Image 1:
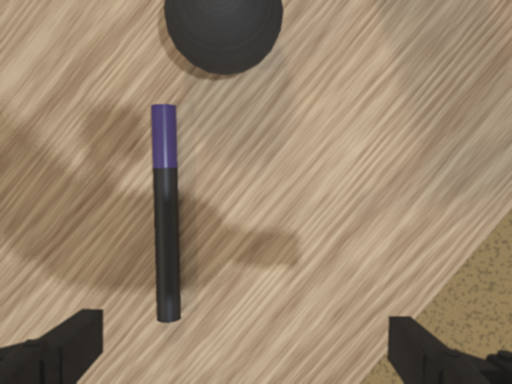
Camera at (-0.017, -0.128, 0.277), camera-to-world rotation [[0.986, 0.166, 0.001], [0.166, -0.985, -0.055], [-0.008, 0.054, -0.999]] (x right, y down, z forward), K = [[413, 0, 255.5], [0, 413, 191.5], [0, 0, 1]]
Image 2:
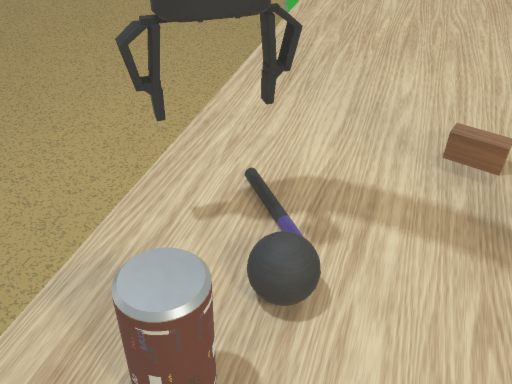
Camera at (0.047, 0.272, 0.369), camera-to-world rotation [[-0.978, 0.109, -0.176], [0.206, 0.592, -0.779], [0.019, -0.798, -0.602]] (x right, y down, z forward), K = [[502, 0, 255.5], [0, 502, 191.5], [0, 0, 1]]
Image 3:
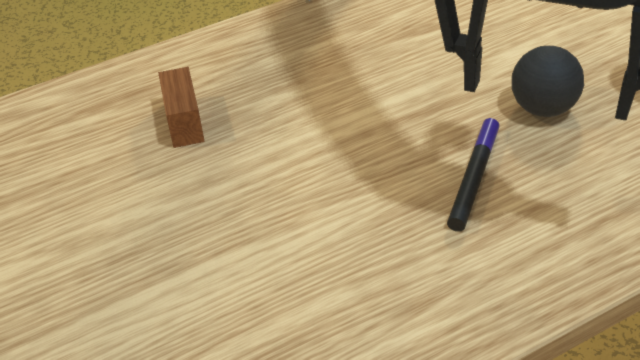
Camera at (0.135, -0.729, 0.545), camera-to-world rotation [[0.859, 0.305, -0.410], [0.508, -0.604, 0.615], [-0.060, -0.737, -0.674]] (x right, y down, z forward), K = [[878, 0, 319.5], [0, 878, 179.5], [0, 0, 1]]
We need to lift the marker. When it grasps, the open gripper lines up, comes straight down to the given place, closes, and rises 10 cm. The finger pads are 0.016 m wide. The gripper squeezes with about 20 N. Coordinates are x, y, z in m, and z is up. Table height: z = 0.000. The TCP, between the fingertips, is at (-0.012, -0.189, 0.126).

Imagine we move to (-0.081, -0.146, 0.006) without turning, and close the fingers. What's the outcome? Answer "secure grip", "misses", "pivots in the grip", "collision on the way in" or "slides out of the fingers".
secure grip
